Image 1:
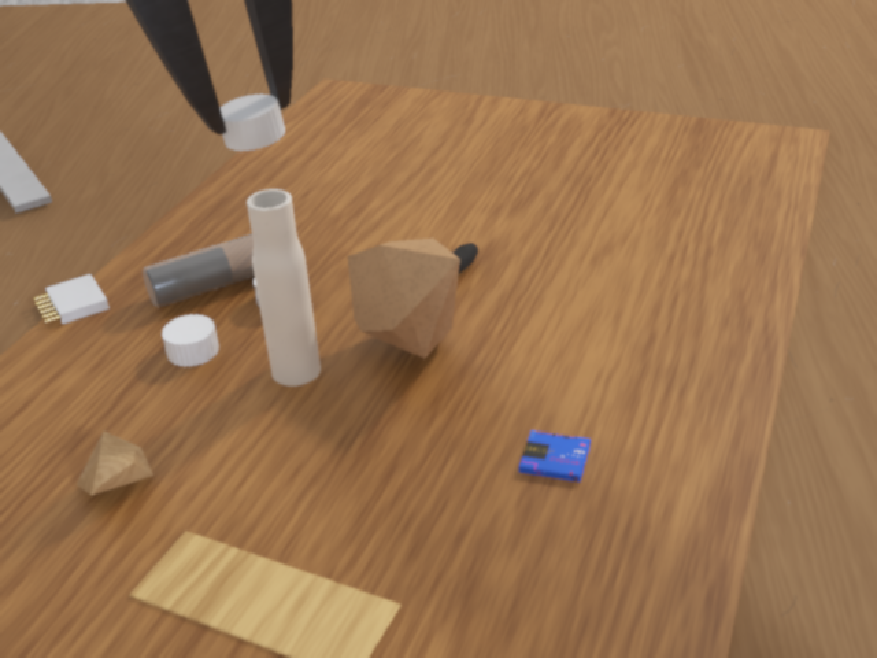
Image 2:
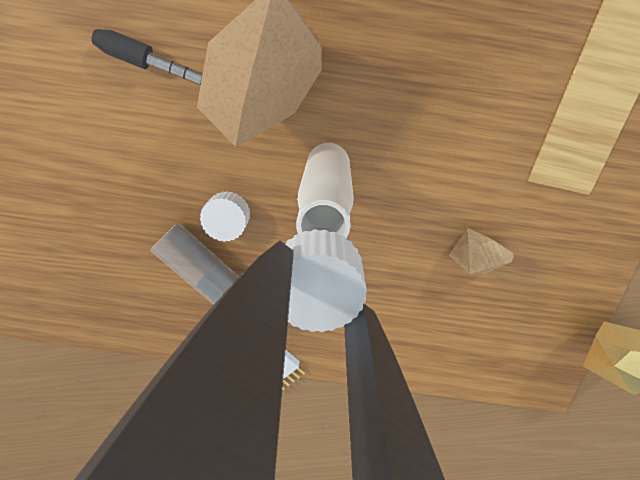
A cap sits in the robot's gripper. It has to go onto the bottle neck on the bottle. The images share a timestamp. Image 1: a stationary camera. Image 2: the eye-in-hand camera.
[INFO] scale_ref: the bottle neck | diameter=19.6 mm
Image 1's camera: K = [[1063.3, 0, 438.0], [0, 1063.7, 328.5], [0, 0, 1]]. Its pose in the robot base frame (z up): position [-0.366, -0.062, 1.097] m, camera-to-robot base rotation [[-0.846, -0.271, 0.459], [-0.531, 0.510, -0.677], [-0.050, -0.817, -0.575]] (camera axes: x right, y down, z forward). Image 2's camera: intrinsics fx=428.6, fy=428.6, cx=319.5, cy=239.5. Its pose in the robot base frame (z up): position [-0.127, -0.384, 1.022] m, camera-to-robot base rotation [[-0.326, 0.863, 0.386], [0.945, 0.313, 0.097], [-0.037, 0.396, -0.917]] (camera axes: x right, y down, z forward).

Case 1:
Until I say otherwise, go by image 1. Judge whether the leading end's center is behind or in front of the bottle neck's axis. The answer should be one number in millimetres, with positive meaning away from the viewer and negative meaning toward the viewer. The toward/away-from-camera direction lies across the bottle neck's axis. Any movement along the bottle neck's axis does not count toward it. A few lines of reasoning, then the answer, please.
Image 1: leading end at [255, 136], bottle neck at [268, 199]
Image 2: leading end at [318, 267], bottle neck at [323, 226]
Let g be the gap along the axis, d the offset away from image 1's camera, and s the offset to the right in image 1
s ≈ -1.4 mm
In image 1 it looks 26.9 mm out along the axis: 0.89 g + 0.46 d = 26.9
In image 2 it looks -0.3 mm across the axis (right is positive): -0.87 d - 0.49 s = -0.3
Solving: g = 29.6 mm, d = 1.1 mm
Answer: 1.1

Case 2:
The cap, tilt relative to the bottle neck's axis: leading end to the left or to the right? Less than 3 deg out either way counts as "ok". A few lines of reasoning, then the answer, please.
Leading end at [255, 136]
10 mm back along its center line: [249, 115]
If it were straight, that would be at [251, 114]
The difference has a component of 2.7 px to the left
At about 2.4 px/mm, that's 2.7 / 2.4 = 1.1 mm
Its back end leans asin(1.1 / 10) = 6° that way, so its leading end points to the right
Answer: Right
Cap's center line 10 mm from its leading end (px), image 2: [318, 287]
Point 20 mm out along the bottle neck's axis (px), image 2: [321, 249]
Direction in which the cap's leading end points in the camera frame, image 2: [0.00, -0.49, 0.87]
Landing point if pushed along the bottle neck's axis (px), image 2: [322, 230]
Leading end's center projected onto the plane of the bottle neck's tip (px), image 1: [265, 198]

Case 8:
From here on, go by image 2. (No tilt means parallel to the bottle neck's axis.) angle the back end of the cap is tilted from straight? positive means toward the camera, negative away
-6°

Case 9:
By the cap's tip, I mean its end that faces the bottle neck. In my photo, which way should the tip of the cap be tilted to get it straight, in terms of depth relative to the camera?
Away from the camera

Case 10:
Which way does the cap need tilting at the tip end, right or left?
Right

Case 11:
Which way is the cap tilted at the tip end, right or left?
Left
